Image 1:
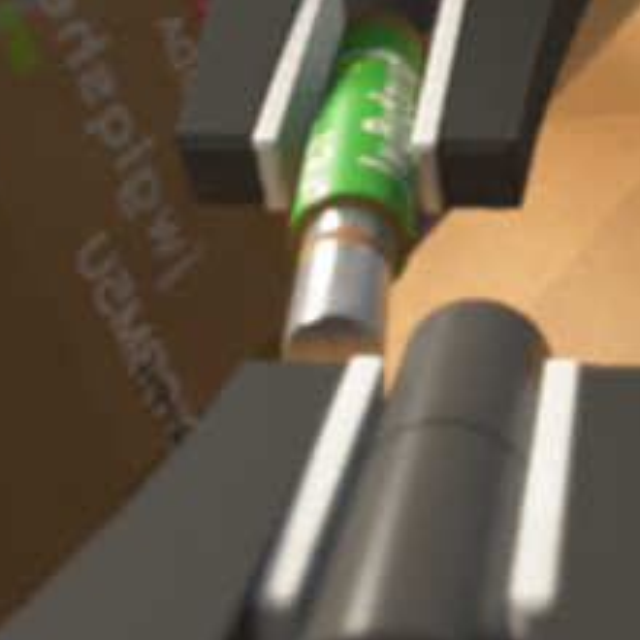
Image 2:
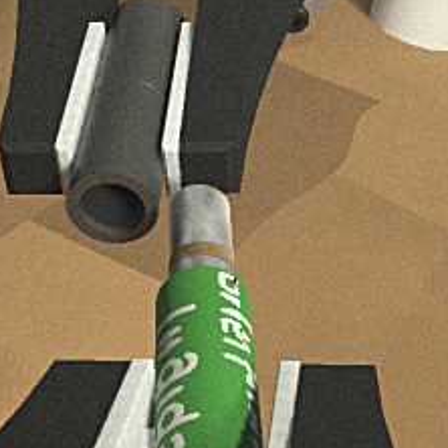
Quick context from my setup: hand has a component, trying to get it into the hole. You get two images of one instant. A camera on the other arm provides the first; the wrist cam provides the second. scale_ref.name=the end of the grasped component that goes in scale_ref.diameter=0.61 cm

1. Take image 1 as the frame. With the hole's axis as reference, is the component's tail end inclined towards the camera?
Yes
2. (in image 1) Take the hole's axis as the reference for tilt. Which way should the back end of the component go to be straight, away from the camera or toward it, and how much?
Away from the camera, 3 degrees.
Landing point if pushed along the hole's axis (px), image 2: (199, 205)
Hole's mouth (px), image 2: (112, 208)
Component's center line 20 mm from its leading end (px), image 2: (204, 338)
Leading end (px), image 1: (333, 356)
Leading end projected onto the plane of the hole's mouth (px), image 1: (332, 360)
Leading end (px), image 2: (198, 208)
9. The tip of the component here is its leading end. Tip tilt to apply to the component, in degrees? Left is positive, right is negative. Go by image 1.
+8°
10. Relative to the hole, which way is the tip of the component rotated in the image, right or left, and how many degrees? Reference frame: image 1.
Right, 8 degrees
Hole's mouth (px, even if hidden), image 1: (478, 369)
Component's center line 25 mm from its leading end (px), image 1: (358, 188)
